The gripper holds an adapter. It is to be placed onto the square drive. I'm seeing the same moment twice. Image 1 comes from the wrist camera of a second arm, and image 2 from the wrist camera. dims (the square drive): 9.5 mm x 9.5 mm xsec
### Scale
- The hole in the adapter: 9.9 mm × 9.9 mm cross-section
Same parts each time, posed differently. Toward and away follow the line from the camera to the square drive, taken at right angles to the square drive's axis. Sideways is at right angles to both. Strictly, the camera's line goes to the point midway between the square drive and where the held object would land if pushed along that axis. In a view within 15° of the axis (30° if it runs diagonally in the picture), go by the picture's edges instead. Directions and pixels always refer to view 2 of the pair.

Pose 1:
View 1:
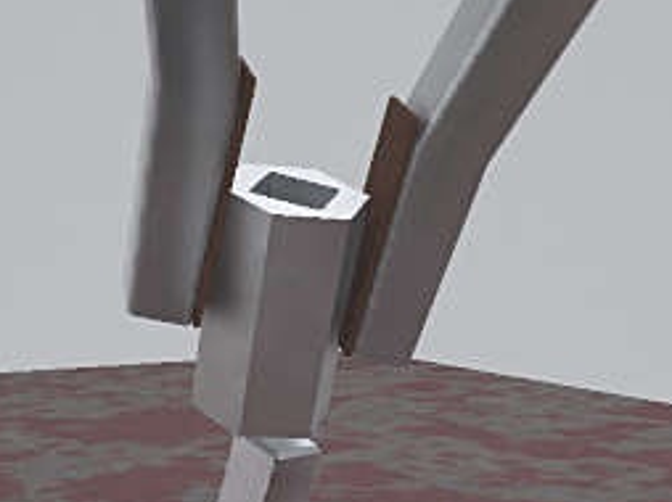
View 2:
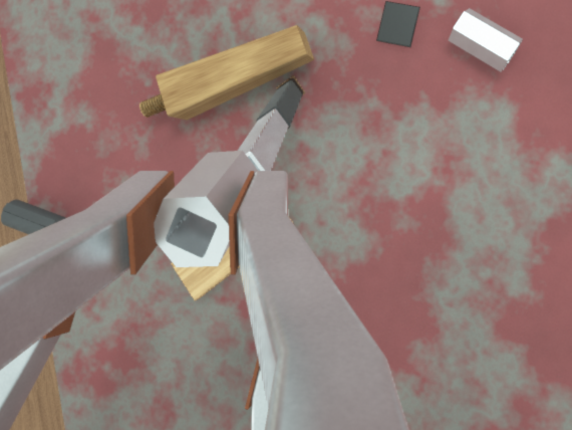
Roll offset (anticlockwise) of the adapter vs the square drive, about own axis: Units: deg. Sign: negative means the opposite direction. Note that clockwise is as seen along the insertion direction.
30

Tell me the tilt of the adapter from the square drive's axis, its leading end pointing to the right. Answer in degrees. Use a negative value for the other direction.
3

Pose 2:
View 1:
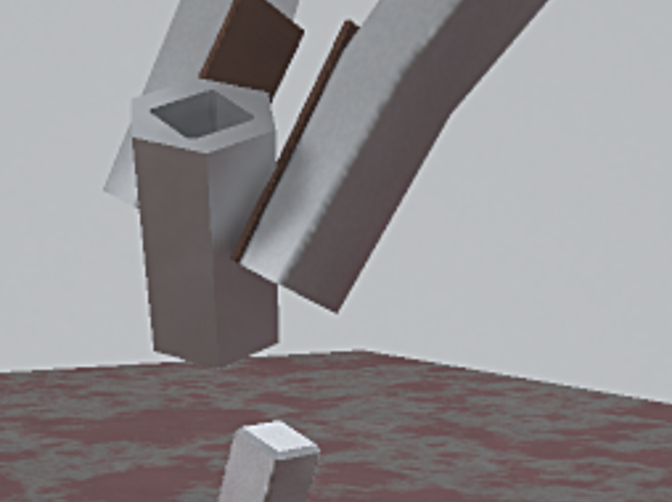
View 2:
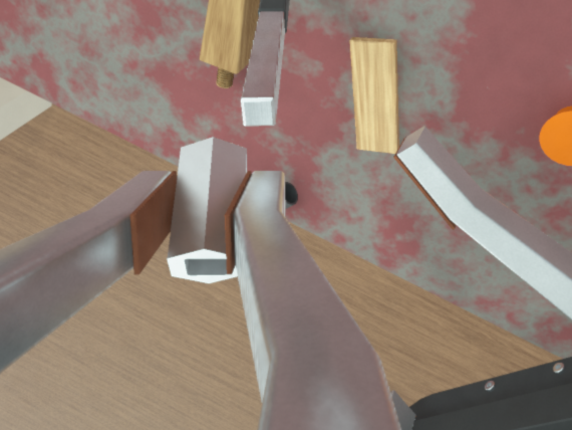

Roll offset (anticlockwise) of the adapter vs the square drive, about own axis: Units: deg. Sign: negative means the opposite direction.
-6

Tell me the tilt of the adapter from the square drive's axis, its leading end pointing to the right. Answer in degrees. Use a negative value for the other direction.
-7

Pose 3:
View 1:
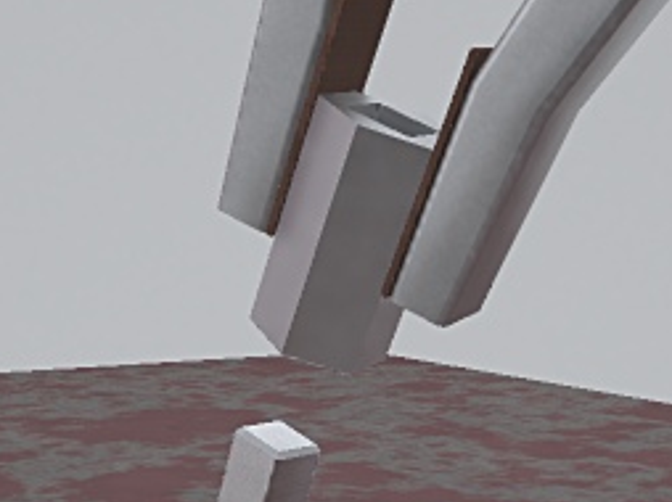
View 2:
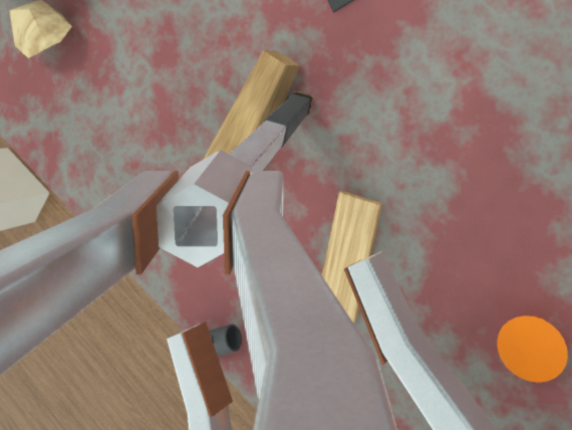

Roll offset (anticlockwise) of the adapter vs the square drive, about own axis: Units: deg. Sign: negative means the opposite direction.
15

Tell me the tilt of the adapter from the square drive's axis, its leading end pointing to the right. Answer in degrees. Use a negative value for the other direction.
-5

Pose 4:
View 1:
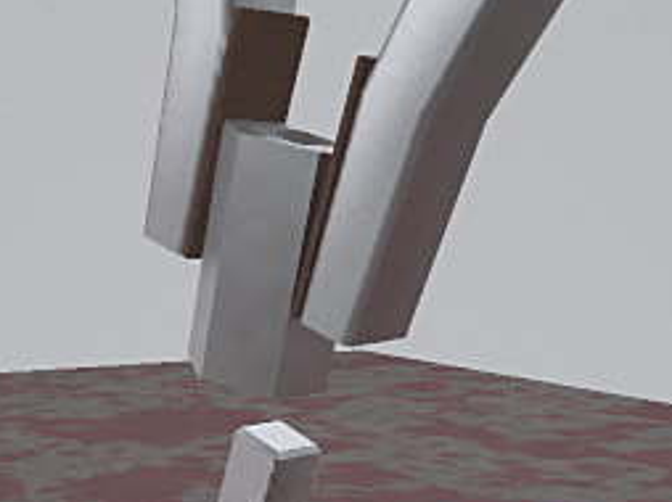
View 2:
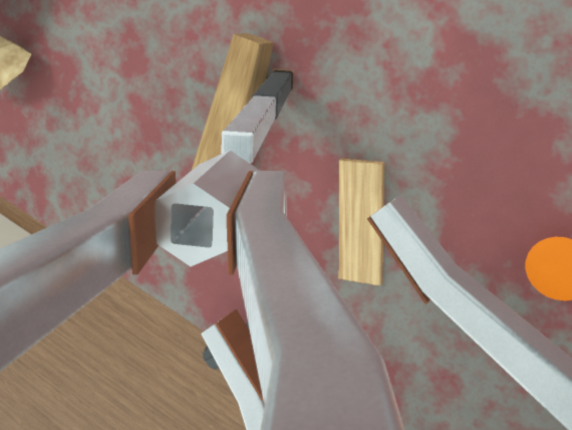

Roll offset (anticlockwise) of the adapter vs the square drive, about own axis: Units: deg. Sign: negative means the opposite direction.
-1

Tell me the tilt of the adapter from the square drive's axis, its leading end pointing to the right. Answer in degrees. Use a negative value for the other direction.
5

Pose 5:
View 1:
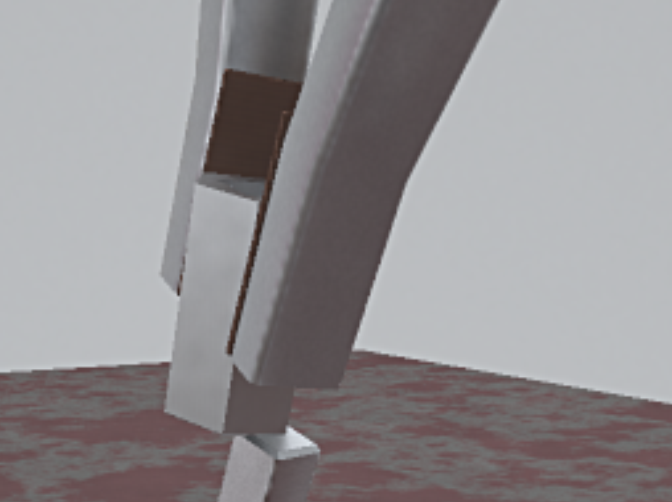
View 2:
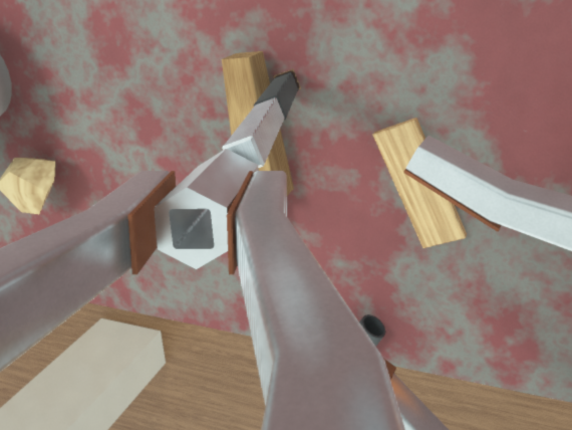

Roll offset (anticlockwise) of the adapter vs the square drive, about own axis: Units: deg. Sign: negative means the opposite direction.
-17

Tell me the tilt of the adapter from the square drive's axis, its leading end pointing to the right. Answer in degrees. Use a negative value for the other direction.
4
